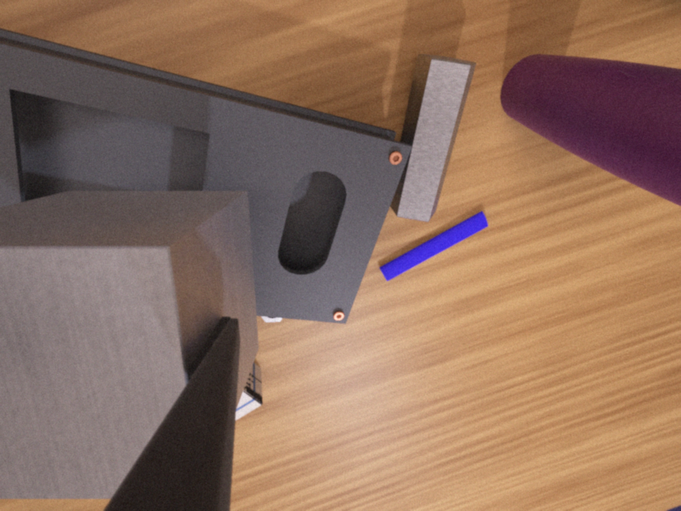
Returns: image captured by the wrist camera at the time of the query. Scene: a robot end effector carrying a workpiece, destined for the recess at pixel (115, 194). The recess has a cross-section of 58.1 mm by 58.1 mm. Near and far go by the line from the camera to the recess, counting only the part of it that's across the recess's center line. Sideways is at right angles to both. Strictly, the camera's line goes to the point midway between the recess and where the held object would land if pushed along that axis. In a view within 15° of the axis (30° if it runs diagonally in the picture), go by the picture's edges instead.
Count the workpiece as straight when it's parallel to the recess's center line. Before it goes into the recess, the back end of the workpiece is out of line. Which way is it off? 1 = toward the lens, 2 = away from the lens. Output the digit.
1

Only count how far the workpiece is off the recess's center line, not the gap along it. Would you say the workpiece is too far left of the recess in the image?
No

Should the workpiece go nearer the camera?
Yes

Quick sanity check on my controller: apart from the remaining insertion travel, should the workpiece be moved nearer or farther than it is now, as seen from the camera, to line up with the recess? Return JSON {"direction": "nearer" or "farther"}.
{"direction": "nearer"}

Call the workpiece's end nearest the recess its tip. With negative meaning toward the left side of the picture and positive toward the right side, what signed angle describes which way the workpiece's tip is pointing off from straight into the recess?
+17°

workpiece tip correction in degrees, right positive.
-17

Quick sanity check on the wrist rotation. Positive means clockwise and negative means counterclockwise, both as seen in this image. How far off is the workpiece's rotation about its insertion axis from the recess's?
-15°

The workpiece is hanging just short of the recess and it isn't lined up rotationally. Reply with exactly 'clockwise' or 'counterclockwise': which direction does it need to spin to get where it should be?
clockwise

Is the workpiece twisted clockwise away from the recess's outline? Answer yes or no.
No
